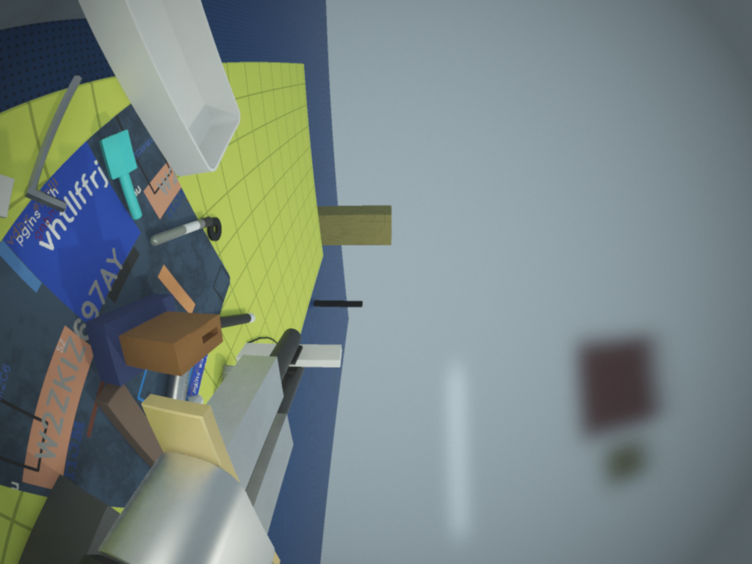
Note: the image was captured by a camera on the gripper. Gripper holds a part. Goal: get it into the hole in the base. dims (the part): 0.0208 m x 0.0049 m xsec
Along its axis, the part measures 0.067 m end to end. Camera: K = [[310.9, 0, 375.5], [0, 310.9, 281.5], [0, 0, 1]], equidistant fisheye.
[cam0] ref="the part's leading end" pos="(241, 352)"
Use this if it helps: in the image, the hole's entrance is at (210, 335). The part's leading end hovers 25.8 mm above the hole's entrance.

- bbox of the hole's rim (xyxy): [202, 326, 218, 344]
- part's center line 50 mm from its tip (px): (314, 355)
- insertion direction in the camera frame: [-1.00, -0.01, 0.04]
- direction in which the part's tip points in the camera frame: [-1.00, 0.01, -0.05]
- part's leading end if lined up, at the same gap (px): (242, 337)
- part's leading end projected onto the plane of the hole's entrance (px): (209, 349)
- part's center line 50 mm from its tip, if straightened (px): (312, 357)

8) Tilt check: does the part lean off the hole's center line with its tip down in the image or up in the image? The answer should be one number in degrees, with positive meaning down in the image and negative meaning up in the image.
+2

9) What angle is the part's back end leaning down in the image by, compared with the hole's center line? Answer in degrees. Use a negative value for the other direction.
-2

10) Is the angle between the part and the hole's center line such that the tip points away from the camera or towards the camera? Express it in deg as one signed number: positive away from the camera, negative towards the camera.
-5
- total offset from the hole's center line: 10 mm
